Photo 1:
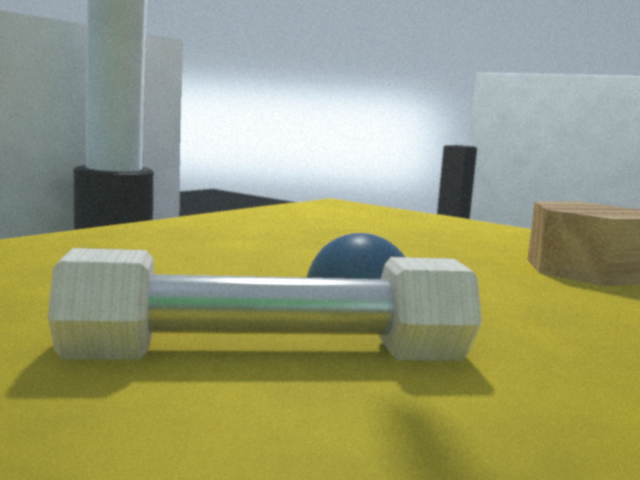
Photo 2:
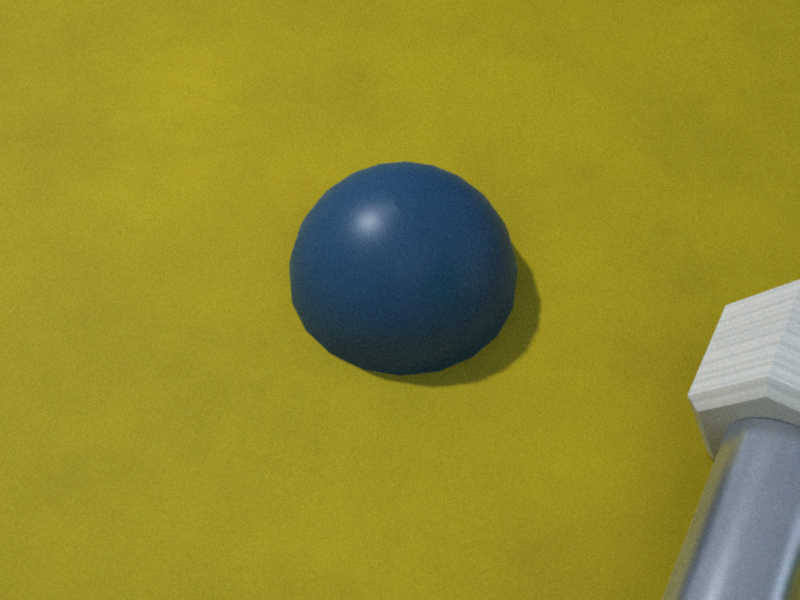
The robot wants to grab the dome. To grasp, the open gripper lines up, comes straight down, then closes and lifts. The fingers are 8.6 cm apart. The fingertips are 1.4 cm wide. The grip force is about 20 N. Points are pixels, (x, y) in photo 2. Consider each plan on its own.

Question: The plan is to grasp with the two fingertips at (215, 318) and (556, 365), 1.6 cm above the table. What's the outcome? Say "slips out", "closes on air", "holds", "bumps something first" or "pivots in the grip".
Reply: slips out

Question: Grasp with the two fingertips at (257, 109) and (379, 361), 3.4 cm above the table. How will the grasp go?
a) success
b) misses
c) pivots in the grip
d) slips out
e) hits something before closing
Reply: b
